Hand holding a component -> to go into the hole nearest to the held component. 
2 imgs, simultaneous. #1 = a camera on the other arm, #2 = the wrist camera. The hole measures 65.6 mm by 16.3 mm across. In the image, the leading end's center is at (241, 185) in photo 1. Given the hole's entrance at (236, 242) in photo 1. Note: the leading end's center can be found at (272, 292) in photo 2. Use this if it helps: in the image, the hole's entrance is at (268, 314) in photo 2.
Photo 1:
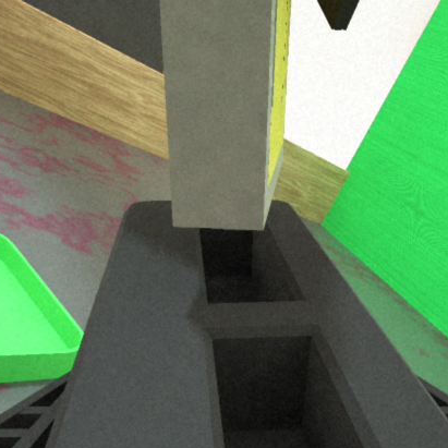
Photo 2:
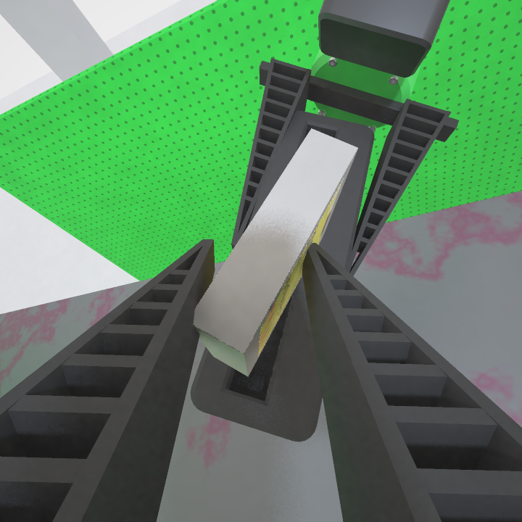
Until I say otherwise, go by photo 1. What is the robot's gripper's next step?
Roll the component 12.5° anticlockwise, as seen from its back end. Shift the component 0.09 cm to the left and 0.54 cm further from the camera. Then slide it straight in.
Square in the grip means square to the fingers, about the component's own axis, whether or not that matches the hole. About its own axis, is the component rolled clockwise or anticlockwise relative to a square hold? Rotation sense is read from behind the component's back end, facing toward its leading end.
clockwise
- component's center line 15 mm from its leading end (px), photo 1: (242, 103)
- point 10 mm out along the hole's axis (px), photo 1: (236, 198)
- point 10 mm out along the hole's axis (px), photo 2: (269, 308)
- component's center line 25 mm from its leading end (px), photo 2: (276, 267)
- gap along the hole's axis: 1.37 cm
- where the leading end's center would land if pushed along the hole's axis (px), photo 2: (270, 302)
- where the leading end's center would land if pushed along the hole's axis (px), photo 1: (240, 250)
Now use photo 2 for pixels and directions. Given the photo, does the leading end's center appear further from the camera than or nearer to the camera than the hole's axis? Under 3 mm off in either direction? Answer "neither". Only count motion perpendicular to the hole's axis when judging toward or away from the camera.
further
